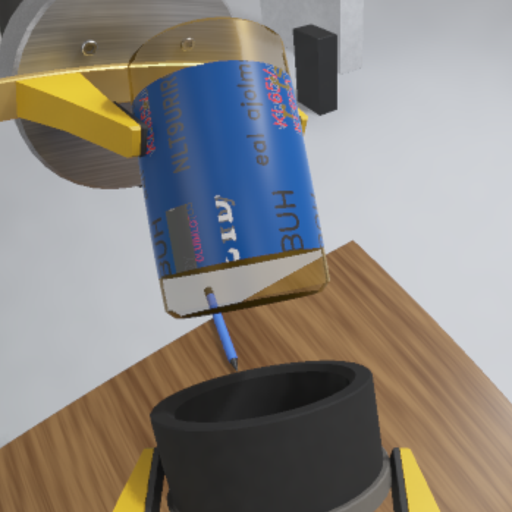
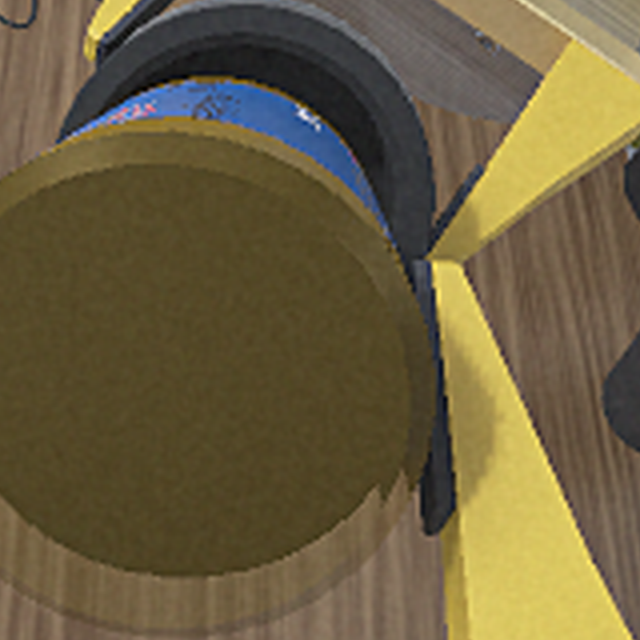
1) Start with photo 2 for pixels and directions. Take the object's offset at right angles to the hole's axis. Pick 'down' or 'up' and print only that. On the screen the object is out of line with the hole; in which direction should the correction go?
up

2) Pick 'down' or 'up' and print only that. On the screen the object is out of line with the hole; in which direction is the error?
down

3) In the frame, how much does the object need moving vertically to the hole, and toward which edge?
1.6 mm, toward the top edge

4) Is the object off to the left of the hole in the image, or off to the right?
It's off to the left.

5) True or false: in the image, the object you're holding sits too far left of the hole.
True
